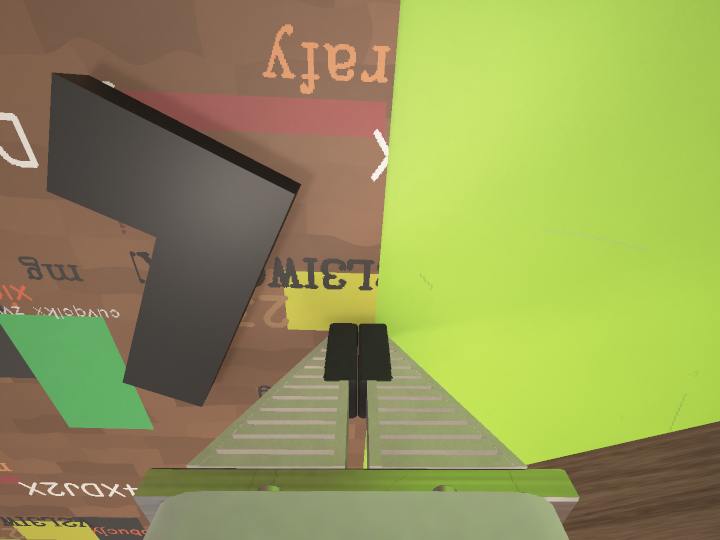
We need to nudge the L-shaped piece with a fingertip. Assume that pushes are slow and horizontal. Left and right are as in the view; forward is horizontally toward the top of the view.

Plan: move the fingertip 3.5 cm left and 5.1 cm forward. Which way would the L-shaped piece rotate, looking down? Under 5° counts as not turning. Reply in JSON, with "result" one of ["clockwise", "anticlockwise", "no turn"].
{"result": "anticlockwise"}
